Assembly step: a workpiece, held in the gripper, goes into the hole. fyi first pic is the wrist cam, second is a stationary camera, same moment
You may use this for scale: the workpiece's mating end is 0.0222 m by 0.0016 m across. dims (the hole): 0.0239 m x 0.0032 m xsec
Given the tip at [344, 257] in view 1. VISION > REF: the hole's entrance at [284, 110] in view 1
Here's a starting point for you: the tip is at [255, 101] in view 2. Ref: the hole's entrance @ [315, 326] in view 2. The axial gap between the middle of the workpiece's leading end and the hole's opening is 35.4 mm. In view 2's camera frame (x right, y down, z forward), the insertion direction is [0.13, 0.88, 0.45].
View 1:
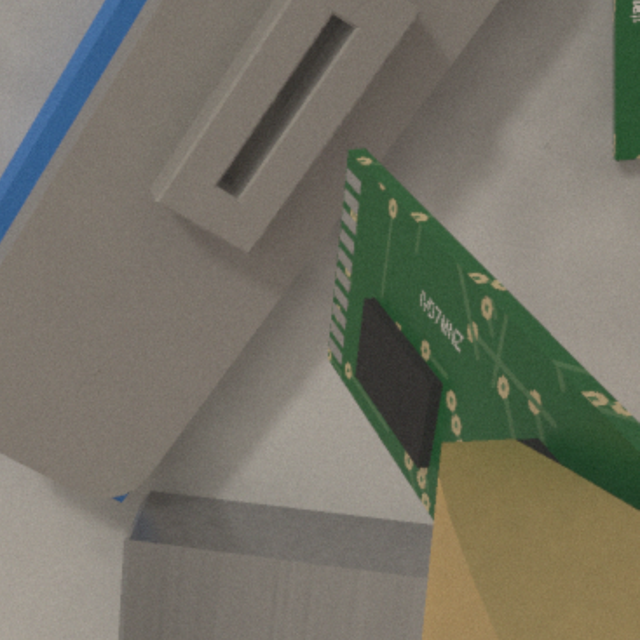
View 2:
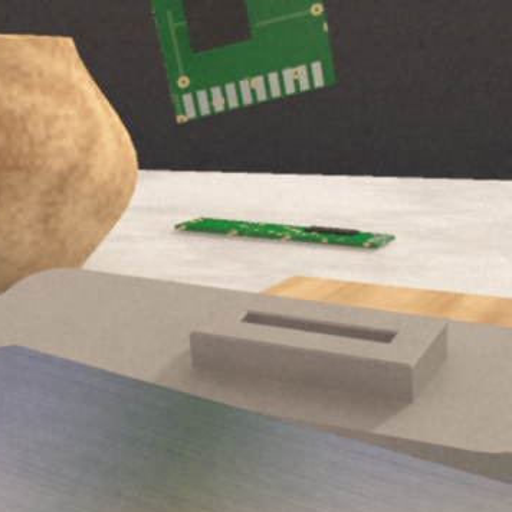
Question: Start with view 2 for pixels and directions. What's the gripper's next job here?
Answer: Tilt the workpiece's back end 5° right and 7° to the far side, pivoting on its tip. Turn it 34° clockwise, as seen from its back end. Move the workpiece 6.2 mm right. Then slide it straight in.
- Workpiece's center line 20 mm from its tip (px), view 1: [426, 362]
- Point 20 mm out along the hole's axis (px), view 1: [322, 153]
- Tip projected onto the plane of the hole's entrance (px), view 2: [273, 328]
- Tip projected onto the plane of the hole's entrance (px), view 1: [274, 160]
